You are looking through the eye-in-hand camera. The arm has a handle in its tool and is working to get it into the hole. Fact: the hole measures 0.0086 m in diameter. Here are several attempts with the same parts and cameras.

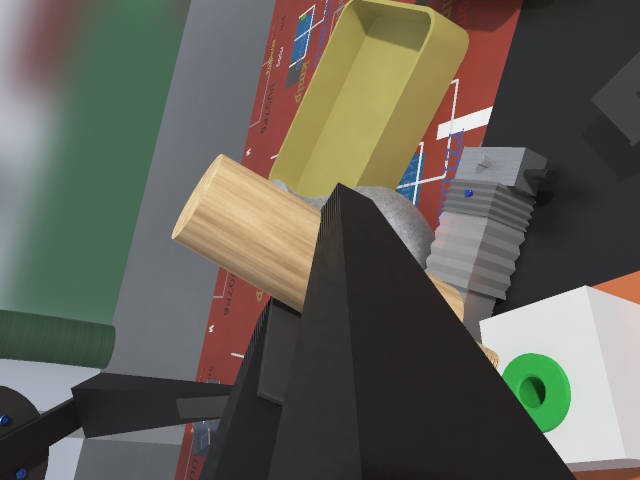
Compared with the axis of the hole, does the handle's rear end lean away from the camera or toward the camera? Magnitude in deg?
Away, 8 deg
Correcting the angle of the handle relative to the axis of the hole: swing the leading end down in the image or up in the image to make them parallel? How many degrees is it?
Up, 15 deg

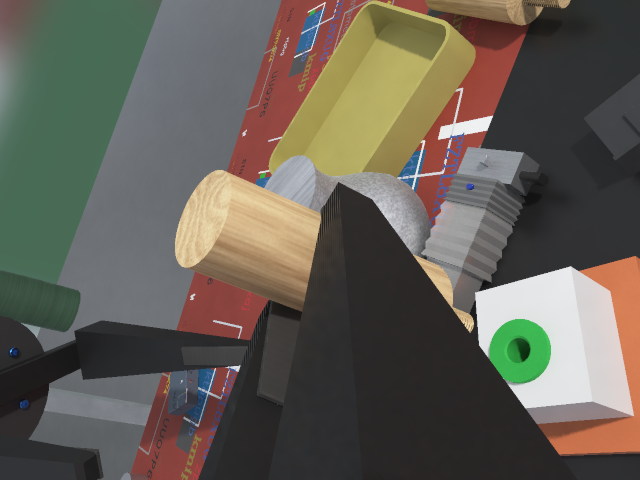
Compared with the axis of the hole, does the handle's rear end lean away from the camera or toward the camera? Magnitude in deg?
0 deg
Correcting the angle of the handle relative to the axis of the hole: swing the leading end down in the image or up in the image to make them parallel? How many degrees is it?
0 deg

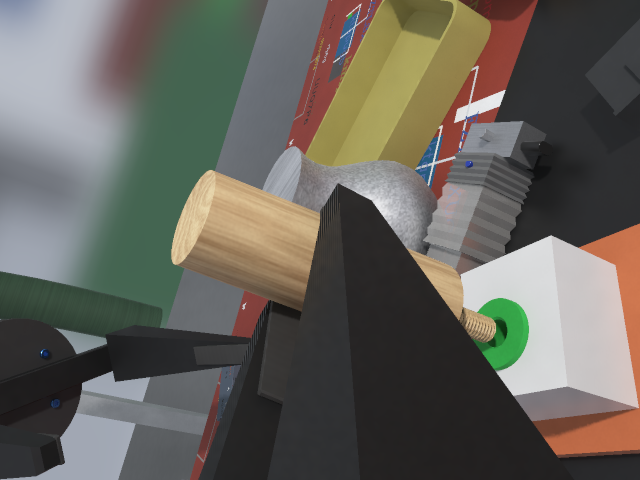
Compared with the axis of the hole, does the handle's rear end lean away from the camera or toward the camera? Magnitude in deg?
Toward, 2 deg
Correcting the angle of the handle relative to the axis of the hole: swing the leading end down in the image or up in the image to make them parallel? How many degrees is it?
Up, 2 deg

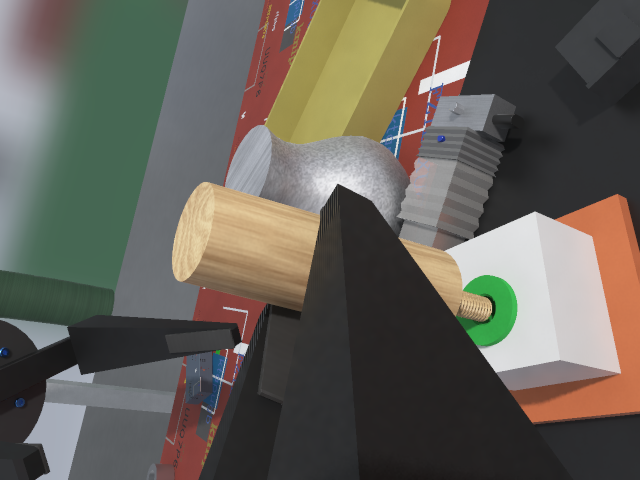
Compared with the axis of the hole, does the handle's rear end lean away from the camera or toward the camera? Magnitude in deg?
0 deg
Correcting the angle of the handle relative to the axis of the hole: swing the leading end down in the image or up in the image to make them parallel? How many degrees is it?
0 deg

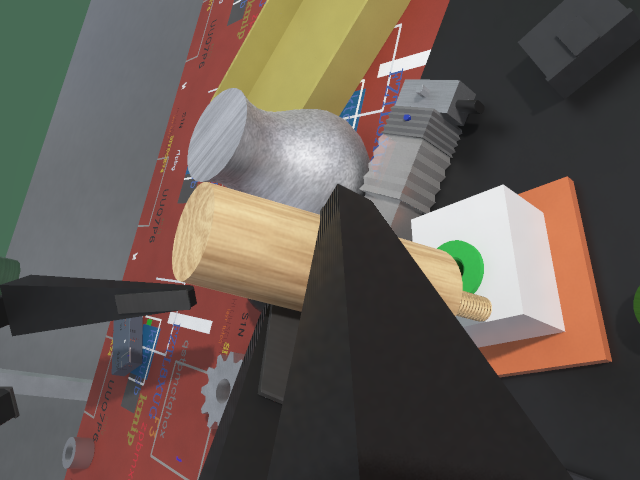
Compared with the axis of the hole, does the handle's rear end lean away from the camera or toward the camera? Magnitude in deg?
Away, 9 deg
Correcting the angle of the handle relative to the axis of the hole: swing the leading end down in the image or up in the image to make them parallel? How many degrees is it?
Down, 5 deg

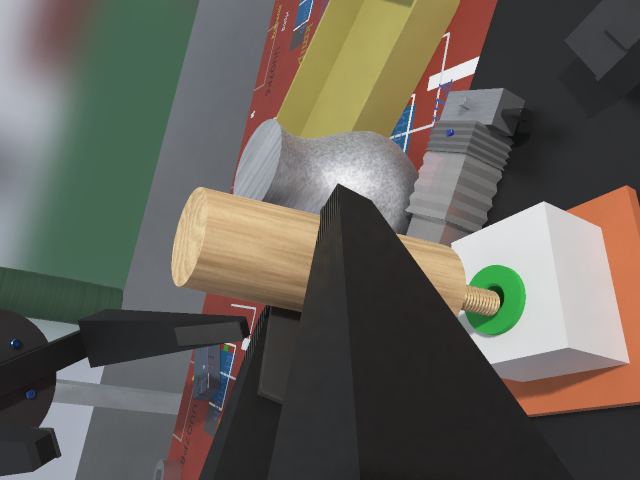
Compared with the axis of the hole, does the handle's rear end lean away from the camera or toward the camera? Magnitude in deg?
Away, 1 deg
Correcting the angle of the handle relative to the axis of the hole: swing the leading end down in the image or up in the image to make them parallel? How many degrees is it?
Down, 3 deg

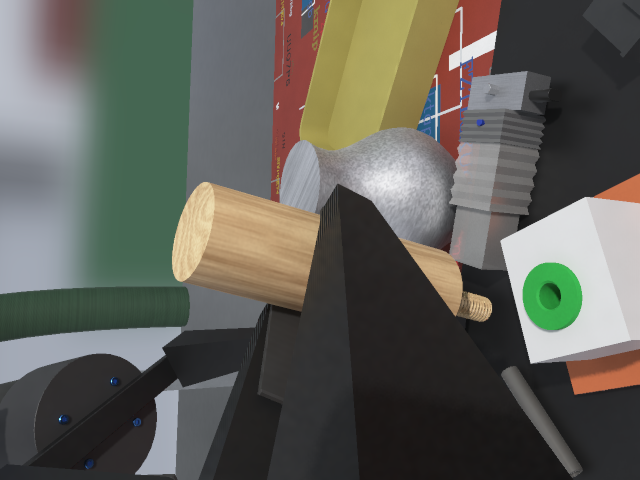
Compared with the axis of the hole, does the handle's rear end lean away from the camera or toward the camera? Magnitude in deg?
Toward, 7 deg
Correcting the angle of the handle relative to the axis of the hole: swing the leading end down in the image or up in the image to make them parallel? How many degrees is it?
Up, 11 deg

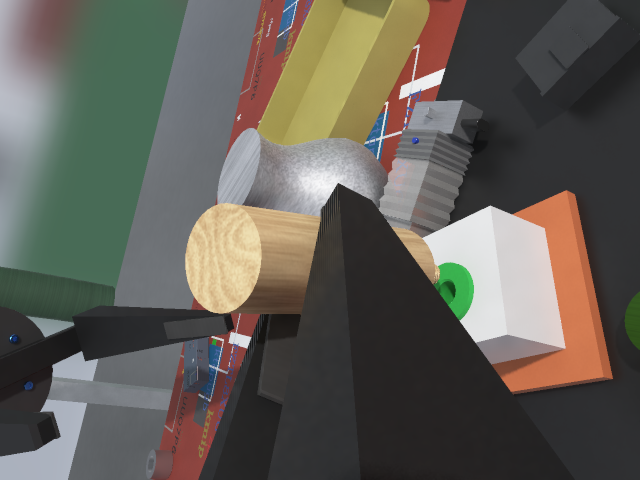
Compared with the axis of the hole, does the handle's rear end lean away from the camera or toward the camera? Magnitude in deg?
Toward, 22 deg
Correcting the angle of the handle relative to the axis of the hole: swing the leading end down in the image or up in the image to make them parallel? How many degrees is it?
Down, 6 deg
